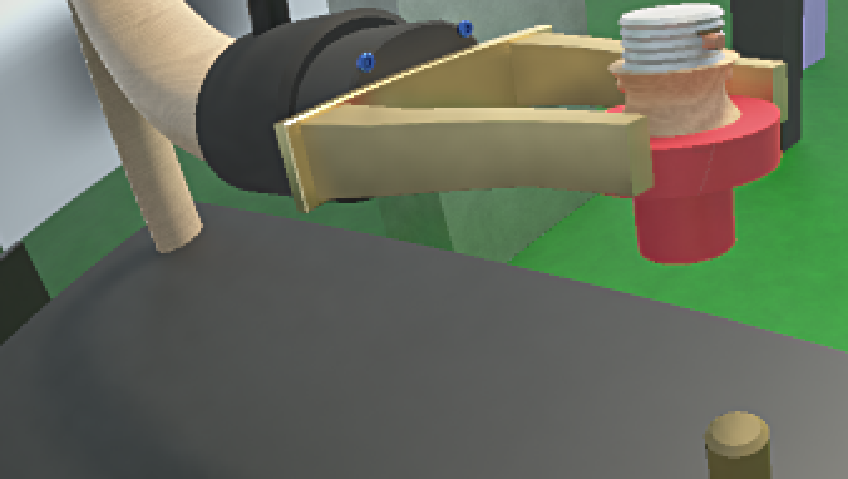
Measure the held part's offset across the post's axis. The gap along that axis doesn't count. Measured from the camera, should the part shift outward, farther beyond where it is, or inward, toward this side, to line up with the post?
Inward
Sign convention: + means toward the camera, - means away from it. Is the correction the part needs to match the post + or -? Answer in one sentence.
The correction is +.
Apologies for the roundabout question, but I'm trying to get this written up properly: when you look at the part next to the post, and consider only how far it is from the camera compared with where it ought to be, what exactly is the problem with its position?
It's too far from the camera
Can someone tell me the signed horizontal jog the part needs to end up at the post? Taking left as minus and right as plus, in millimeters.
+7.7 mm
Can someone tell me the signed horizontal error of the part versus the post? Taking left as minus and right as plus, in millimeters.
-7.7 mm
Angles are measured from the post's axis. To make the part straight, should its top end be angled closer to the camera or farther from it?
It should be angled closer to the camera.
